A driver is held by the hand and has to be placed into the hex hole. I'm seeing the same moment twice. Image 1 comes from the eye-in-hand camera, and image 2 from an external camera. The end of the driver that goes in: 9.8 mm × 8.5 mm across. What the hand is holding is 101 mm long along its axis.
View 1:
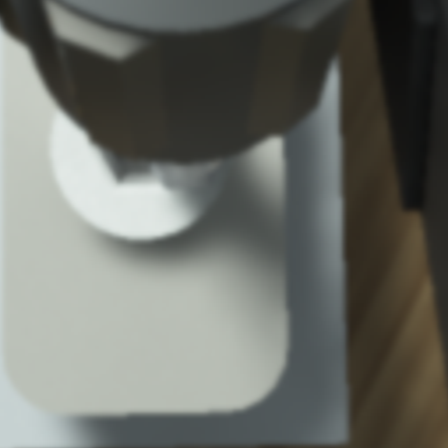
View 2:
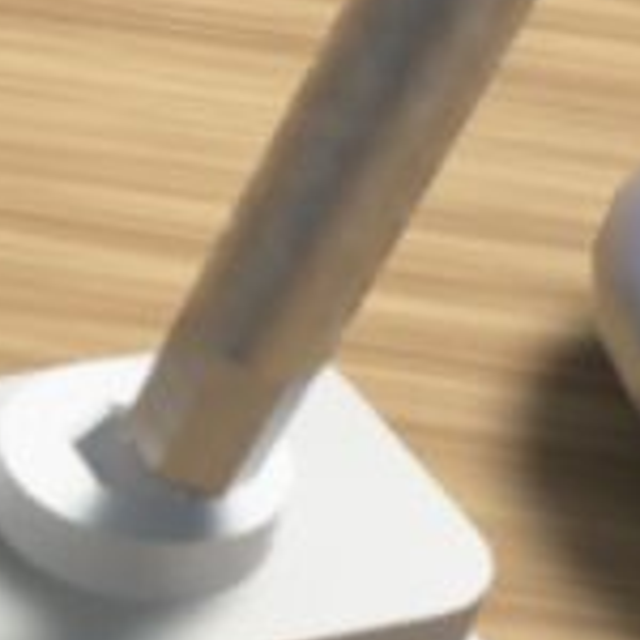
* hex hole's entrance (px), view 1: (141, 144)
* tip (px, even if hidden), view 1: (185, 147)
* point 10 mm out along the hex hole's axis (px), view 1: (137, 152)
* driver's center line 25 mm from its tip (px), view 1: (184, 98)
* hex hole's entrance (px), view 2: (145, 449)
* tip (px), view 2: (184, 459)
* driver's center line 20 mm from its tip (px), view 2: (326, 203)
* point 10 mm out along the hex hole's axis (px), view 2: (175, 328)
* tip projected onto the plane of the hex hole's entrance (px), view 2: (175, 493)
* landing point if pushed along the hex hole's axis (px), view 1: (185, 145)
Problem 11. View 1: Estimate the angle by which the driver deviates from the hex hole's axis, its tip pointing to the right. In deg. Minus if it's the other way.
-1.0
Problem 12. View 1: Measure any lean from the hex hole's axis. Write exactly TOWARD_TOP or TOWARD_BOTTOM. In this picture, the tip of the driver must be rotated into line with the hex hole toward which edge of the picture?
TOWARD_TOP
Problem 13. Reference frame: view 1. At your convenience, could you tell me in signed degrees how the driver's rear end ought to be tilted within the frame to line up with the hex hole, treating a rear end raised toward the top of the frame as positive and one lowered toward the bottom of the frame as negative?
-15.2°
